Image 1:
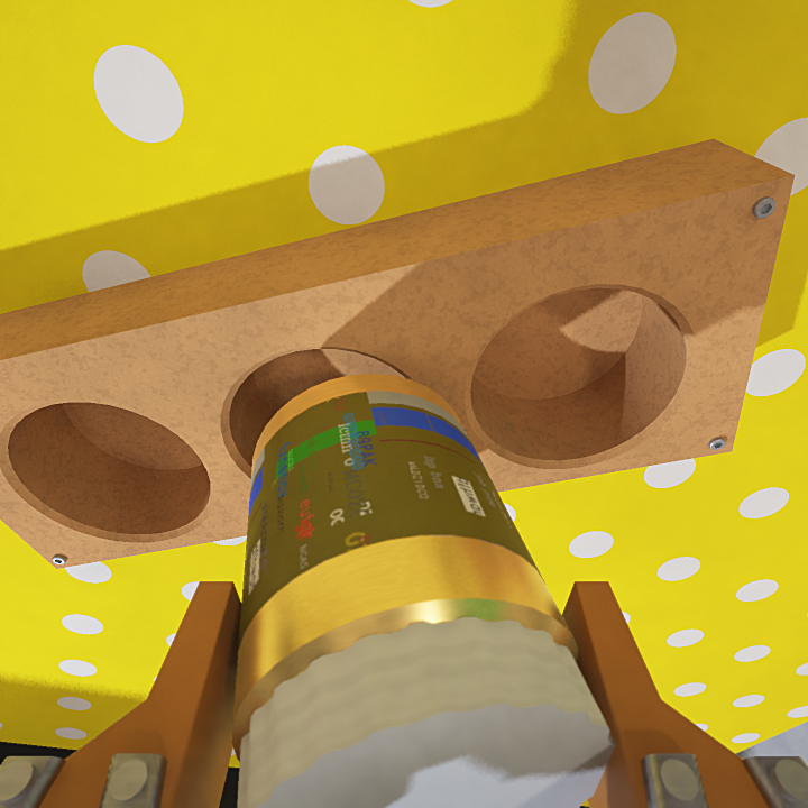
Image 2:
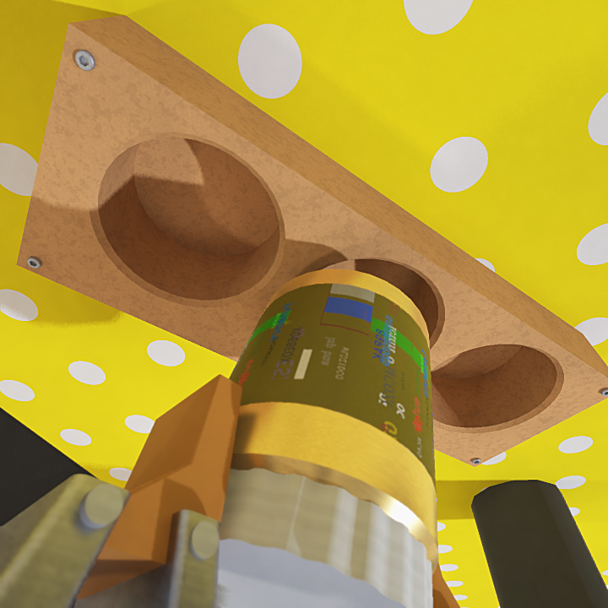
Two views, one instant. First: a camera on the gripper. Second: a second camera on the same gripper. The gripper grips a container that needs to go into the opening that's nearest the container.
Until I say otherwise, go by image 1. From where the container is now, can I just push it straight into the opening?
Not yet. Swing the container's back end 9 degrees left and 8 degrees to the far side, pivoting on its leading end. Shift the container 9.7 mm left and 3.1 mm to the far side. Then guide it straight in.
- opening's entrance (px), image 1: (330, 437)
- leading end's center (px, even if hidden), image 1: (362, 463)
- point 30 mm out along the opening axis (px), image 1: (320, 517)
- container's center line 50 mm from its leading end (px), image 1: (396, 621)
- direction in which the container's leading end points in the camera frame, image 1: [-0.20, -0.52, 0.83]
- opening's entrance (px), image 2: (361, 326)
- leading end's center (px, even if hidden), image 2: (343, 337)
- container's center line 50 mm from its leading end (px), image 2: (314, 462)
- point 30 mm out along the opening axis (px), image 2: (368, 386)
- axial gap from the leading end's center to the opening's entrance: 12.8 mm
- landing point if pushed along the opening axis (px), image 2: (341, 313)
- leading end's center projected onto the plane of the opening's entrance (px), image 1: (364, 432)
